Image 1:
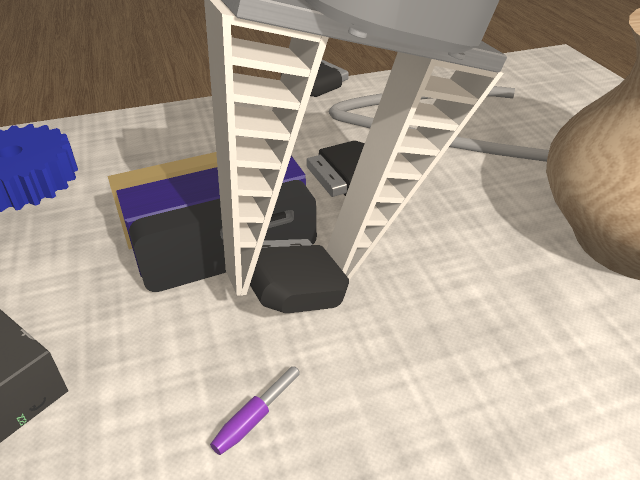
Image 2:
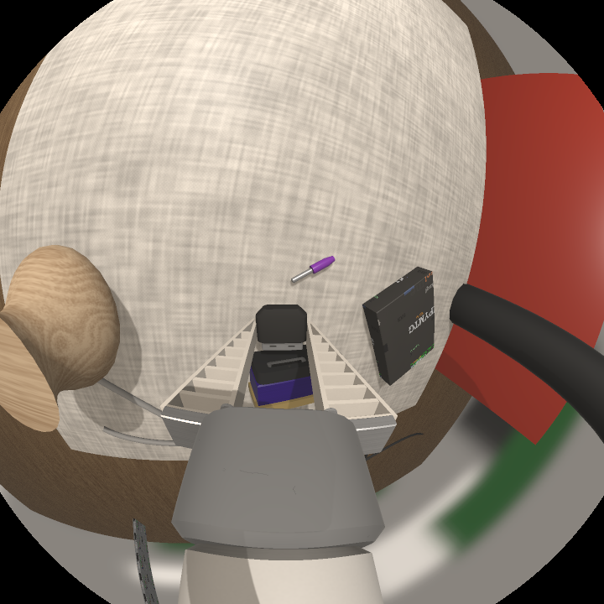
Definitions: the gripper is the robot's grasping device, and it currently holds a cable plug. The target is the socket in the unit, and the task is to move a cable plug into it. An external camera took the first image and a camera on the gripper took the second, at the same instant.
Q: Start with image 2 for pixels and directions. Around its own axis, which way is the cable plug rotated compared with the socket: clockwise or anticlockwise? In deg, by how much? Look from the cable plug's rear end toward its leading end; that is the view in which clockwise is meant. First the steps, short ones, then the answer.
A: Across its leading end, its midline runs from (262, 348) to (302, 347)
Matched to the socket, that would run from (262, 352) to (301, 344)
So it's rolled about 19° clockwise
Final answer: 19° clockwise
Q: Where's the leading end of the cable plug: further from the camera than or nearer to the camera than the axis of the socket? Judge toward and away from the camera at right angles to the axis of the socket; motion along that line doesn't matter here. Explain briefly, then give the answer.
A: Image 2: leading end at (282, 348), socket at (286, 362)
Image 1: leading end at (274, 246), socket at (258, 224)
Let g be the gap along the axis, d the offset away from image 2's camera, and s the offset to the right in image 2
s ≈ -4.0 mm
In image 2 it looks 10.5 mm out along the axis: 0.81 g + 0.59 d + 0.01 s = 10.5
In image 1 it looks 1.6 mm across the axis (right is positive): -0.63 d - 0.78 s = 1.6
Solving: g = 11.3 mm, d = 2.4 mm
Final answer: further
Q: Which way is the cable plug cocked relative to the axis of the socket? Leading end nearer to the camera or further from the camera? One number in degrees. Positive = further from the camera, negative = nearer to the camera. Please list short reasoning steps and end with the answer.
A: Leading end at (282, 348)
30 mm back along its center line: (281, 312)
If it were straight, that would be at (284, 312)
The difference has a component of 0.5 px nearer to the camera
At about 0.56 px/mm, that's 0.5 / 0.56 = 0.9 mm
Its rear end leans asin(0.9 / 30) = 2° that way, so its leading end points further from the camera
Final answer: 2
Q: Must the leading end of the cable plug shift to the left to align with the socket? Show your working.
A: Leading end at (282, 348), socket at (286, 362)
Gap along the axis ≈ 11.3 mm
Pushed straight in, it lands at (281, 360)
Its miss has a component of 5.1 px to the left
Scale that way ≈ 1.28 px/mm
Offset = 5.1 / 1.28 = 4.0 mm
Final answer: no
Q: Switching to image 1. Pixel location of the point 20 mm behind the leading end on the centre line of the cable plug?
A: (296, 277)
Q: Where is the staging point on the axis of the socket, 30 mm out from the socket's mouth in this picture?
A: (284, 271)
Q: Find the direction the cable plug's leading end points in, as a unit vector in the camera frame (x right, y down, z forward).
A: [-0.47, -0.56, 0.68]
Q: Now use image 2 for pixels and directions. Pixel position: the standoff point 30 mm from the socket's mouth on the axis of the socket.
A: (288, 328)
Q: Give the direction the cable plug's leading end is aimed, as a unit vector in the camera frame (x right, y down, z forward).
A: [-0.02, 0.93, 0.38]
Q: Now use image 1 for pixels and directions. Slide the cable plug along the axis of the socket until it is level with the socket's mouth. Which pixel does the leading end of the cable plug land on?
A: (265, 229)
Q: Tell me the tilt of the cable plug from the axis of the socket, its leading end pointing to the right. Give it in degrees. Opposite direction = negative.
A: -4
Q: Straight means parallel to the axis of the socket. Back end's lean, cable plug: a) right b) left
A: a
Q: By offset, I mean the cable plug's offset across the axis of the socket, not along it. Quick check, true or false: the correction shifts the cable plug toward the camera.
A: True
